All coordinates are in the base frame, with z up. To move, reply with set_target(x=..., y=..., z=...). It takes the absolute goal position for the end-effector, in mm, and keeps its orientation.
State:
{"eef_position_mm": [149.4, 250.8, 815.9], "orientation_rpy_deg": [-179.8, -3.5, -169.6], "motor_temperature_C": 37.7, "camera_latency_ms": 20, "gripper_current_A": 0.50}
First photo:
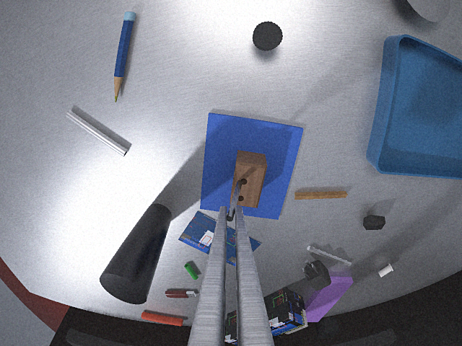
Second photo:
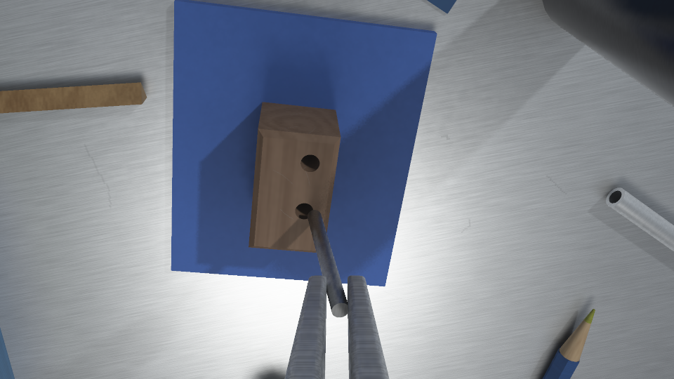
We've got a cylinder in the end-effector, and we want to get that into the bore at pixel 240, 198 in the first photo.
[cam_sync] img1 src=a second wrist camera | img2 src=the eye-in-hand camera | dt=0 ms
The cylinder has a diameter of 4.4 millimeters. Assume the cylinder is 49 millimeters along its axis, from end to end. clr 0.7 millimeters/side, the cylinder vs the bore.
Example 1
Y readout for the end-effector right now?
250.8
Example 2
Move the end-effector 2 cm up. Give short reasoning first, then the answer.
Now at [149.4, 250.8, 815.9]
Move by [0.0, 0.0, 20.0]
x: 149.4 + 0.0 = 149.4
y: 250.8 + 0.0 = 250.8
z: 815.9 + 20.0 = 835.9
=> set_target(x=149.4, y=250.8, z=835.9)
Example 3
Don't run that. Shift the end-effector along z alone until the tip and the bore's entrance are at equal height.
set_target(x=149.4, y=250.8, z=813.6)
